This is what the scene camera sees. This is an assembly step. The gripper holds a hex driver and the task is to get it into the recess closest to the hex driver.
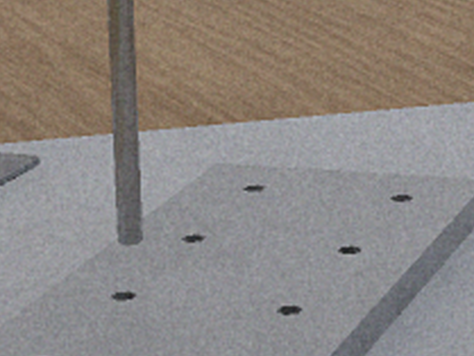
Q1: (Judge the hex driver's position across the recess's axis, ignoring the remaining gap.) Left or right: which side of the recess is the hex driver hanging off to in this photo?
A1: right

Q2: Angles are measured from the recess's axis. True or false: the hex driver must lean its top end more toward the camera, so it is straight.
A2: True

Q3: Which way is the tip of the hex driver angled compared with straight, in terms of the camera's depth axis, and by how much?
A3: Toward the camera, 3°

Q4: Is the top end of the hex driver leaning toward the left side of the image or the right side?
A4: Right side

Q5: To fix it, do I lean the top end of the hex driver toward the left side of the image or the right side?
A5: Left side
